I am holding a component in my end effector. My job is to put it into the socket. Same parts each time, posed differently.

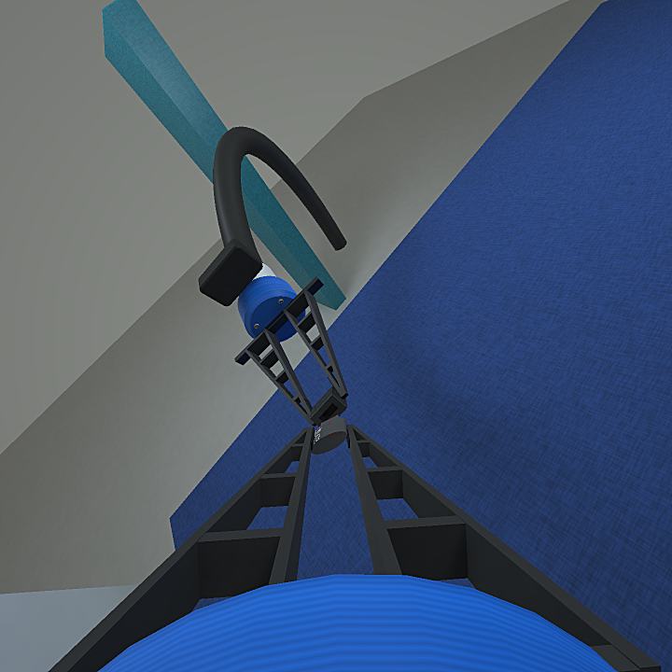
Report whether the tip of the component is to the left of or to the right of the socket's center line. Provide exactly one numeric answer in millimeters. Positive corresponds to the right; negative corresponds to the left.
1.9
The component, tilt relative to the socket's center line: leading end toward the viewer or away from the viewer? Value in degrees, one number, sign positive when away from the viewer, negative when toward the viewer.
1
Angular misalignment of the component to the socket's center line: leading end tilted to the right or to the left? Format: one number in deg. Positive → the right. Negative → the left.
1
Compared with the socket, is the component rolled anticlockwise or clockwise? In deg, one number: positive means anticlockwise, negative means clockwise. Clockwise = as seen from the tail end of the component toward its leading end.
-20
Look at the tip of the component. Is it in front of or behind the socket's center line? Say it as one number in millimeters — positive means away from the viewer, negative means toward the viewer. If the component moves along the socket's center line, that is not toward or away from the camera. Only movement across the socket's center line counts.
1.6
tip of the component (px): (330, 421)
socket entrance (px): (328, 413)

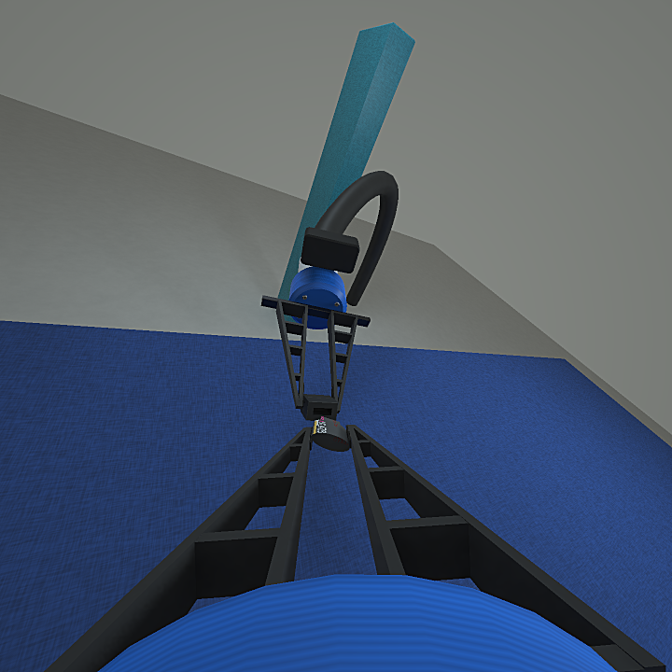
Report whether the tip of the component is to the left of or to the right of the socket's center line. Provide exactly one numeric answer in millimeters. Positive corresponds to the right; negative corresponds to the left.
-1.9
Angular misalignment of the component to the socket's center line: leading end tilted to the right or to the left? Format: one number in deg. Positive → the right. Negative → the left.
15
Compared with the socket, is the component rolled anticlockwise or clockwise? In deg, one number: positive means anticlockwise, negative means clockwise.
-11
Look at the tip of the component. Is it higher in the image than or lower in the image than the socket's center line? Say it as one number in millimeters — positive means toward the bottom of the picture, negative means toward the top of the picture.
-1.1
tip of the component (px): (329, 421)
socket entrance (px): (322, 411)
